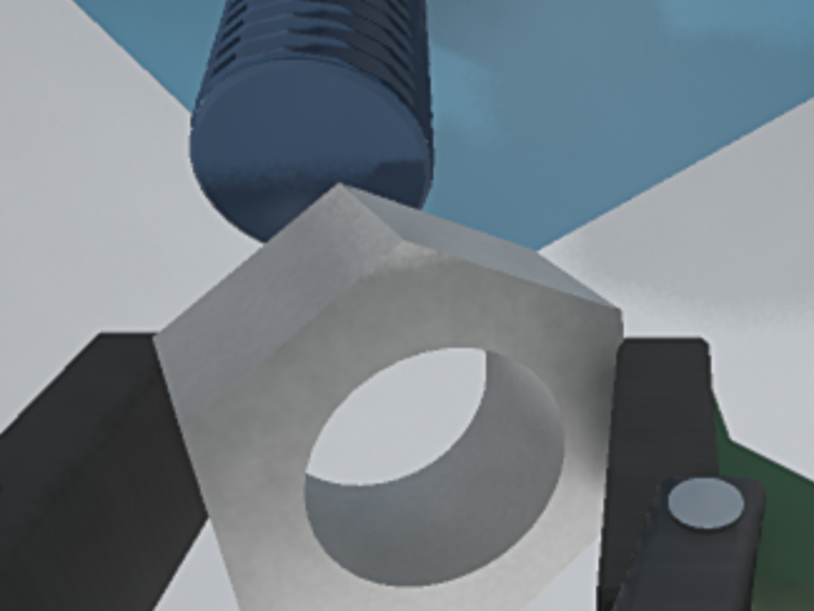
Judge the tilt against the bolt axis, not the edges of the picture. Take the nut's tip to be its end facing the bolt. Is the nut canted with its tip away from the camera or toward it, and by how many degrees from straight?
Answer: Tip away from the camera, 21°

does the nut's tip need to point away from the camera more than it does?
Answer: no

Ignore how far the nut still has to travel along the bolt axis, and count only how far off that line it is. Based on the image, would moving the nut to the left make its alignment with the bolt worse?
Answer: No

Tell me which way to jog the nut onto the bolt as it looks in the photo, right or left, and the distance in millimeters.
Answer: Left, 6.3 millimeters

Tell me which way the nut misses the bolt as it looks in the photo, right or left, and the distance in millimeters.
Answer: Right, 6.3 millimeters

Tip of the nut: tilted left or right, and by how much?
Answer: Left by 15°

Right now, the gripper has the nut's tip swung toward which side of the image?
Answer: Left

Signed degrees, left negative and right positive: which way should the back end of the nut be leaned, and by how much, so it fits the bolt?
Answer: -15°

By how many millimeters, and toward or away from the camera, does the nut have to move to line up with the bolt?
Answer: 14.9 mm toward the camera.

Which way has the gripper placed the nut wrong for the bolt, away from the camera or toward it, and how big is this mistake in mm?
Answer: Away from the camera, 14.9 mm.

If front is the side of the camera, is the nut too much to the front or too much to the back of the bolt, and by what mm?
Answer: Too much to the back, 14.9 mm.
